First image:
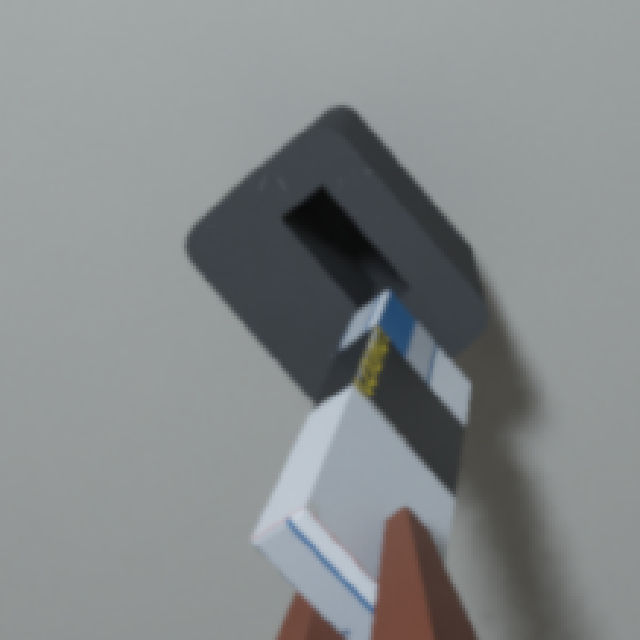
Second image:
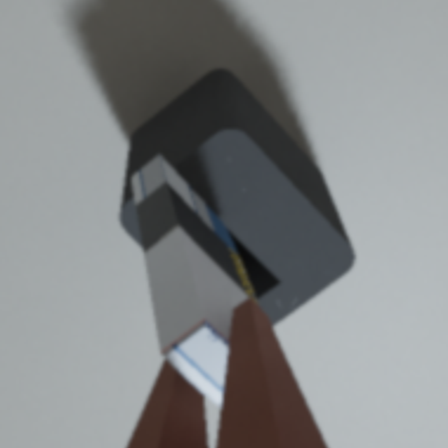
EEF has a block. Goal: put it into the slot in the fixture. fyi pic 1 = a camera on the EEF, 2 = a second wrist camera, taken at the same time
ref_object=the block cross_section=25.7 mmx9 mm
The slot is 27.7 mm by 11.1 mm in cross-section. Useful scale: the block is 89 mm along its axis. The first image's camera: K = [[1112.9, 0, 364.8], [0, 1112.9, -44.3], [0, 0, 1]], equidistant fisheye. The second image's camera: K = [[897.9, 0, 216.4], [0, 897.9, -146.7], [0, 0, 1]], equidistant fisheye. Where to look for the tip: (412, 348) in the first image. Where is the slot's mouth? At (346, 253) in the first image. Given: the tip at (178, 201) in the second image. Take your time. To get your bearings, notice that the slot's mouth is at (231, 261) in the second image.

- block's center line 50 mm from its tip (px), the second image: (204, 286)
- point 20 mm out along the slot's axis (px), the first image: (339, 277)
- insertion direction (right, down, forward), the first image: [0.04, 0.05, 1.00]
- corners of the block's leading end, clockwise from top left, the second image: (134, 176), (159, 157), (221, 224), (197, 243)
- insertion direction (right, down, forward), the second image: [-0.04, -0.05, 1.00]
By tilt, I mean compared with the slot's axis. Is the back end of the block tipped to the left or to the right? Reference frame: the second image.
right
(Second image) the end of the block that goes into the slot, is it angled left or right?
left
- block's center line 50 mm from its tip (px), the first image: (381, 462)
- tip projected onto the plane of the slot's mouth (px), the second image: (178, 197)
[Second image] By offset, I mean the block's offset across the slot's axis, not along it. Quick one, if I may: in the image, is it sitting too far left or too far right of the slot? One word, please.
left
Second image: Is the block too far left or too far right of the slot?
left
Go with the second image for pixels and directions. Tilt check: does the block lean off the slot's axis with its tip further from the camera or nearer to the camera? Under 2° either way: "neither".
further
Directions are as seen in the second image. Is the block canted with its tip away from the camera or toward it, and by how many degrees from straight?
Tip away from the camera, 4°
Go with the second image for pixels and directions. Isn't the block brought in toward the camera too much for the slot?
Yes
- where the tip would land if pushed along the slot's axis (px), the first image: (413, 345)
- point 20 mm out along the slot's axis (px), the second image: (236, 300)
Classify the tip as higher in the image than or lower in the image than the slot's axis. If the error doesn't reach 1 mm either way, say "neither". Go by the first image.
lower
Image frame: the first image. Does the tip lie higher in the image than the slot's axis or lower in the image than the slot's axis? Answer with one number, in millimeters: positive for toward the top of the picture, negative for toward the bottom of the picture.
-19.1
